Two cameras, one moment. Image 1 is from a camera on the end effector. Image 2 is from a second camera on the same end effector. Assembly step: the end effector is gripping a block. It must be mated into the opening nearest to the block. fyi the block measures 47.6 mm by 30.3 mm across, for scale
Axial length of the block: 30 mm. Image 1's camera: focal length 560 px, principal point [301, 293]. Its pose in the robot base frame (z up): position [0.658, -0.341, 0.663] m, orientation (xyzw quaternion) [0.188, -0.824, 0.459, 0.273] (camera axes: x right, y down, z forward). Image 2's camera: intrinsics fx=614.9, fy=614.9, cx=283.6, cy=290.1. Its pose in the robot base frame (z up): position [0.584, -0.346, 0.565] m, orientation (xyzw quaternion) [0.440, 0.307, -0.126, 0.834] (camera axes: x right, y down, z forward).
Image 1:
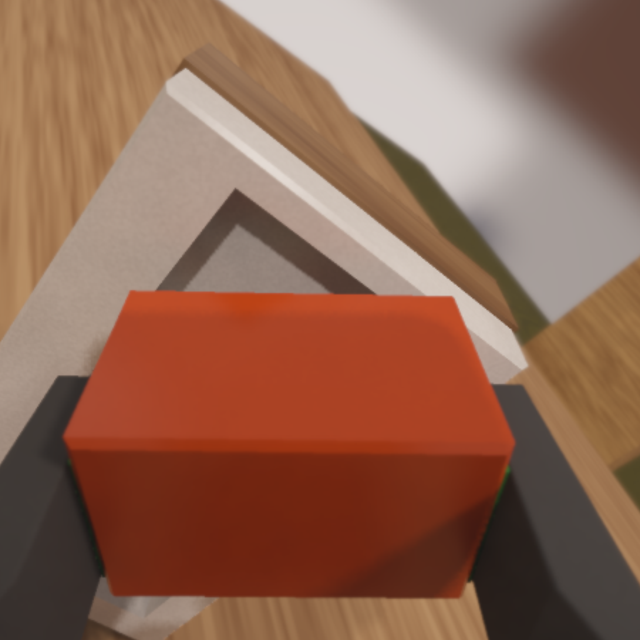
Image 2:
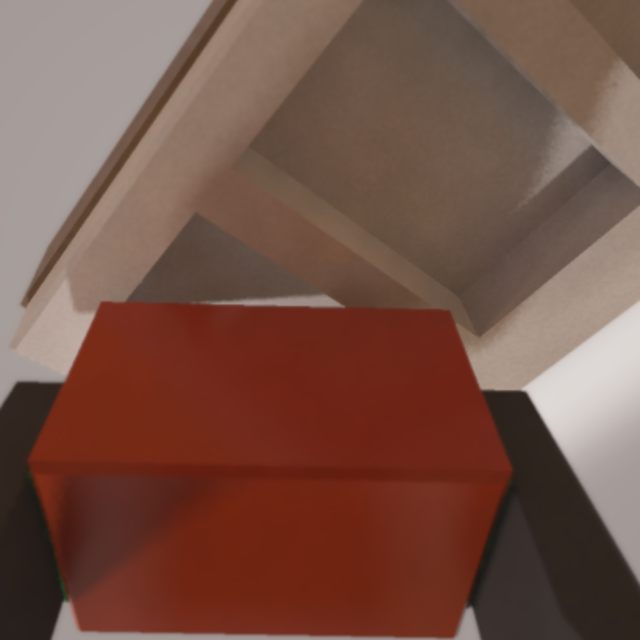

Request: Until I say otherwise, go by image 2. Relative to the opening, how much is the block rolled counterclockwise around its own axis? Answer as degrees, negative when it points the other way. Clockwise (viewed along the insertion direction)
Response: 37
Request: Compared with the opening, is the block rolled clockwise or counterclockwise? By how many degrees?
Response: 37° counterclockwise
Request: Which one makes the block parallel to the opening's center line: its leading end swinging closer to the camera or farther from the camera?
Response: closer
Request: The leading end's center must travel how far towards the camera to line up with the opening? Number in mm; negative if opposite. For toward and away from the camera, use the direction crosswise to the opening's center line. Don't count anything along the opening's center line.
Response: -0.9
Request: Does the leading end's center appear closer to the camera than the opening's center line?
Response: yes
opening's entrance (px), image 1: [298, 340]
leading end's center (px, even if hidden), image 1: [291, 367]
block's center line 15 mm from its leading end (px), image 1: [290, 438]
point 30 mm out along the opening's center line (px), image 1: [282, 479]
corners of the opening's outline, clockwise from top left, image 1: [235, 187], [465, 360], [345, 456], [131, 321]
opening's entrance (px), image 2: [267, 362]
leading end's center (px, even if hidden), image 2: [274, 385]
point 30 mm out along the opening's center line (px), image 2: [277, 530]
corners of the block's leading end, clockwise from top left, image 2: [110, 303], [440, 311], [412, 454], [132, 448]
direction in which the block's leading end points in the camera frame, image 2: [0.00, -0.54, 0.84]
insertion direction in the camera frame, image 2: [-0.06, -0.58, 0.81]
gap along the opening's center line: 6.2 mm
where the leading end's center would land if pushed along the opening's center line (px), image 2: [272, 357]
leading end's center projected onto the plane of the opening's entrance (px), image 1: [293, 345]
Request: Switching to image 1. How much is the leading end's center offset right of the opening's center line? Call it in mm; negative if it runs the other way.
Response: -0.6
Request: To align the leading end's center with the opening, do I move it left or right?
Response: right
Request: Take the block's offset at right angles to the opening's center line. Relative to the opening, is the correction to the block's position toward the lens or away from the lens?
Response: Toward the lens
